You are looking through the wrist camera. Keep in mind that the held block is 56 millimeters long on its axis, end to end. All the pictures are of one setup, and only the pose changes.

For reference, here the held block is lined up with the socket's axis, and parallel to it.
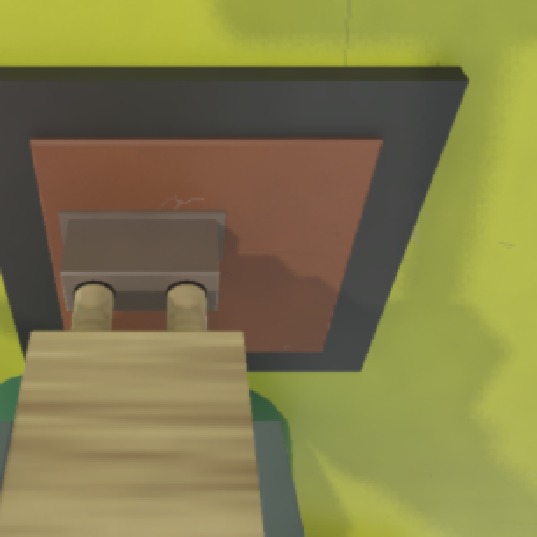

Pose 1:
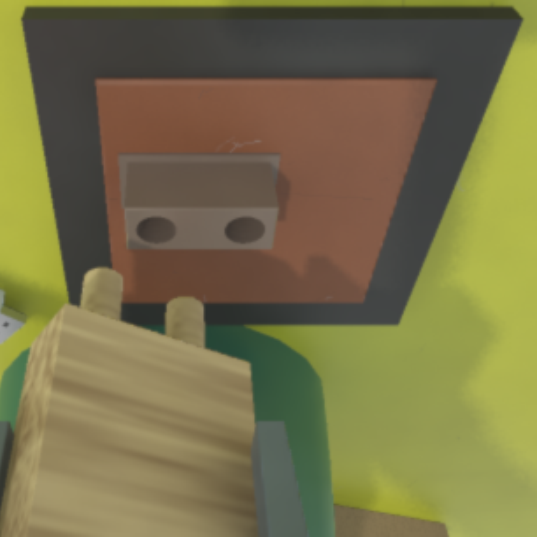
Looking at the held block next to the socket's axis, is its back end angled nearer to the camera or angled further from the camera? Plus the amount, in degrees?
1° further
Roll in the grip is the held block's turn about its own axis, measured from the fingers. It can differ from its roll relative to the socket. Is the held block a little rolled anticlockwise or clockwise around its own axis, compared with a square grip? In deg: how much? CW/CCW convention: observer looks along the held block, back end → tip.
30° clockwise
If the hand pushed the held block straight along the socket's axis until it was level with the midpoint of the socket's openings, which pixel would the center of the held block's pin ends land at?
(146,248)
